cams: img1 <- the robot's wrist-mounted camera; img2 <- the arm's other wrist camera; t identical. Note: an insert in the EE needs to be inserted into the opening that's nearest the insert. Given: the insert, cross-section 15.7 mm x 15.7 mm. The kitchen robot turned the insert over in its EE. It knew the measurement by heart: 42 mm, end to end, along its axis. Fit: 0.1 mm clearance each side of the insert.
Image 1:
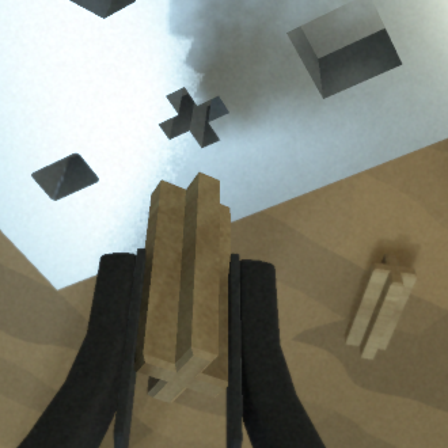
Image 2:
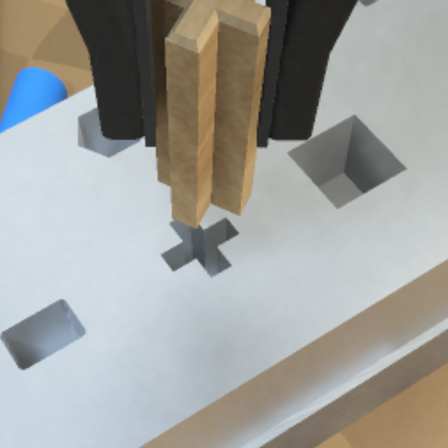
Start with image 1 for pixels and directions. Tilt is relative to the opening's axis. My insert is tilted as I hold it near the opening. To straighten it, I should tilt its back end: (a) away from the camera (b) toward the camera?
b
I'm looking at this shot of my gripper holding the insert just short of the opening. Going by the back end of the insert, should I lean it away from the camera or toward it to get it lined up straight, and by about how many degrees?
Toward the camera, 4°
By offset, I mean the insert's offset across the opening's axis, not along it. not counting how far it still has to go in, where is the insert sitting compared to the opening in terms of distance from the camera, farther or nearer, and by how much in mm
farther, 4.6 mm
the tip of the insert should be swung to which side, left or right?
right
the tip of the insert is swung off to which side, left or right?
left
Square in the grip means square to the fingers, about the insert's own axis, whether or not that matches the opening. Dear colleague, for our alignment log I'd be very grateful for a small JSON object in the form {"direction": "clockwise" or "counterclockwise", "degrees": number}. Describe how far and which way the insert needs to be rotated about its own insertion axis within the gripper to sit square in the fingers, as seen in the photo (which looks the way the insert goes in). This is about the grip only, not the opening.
{"direction": "counterclockwise", "degrees": 26}
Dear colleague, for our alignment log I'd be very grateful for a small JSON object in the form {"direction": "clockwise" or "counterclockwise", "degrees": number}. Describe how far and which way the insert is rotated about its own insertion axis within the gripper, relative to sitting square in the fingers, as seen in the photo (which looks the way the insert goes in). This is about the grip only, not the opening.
{"direction": "clockwise", "degrees": 26}
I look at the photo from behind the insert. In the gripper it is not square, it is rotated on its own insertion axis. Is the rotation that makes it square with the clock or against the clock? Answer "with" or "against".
against
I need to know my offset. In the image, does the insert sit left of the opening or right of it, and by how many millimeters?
Right of it, 2.0 mm
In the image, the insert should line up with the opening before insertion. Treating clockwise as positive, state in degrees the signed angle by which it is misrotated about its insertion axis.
-31°
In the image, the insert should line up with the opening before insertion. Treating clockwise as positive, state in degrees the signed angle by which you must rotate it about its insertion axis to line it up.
+31°
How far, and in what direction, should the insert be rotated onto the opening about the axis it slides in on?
31 degrees clockwise
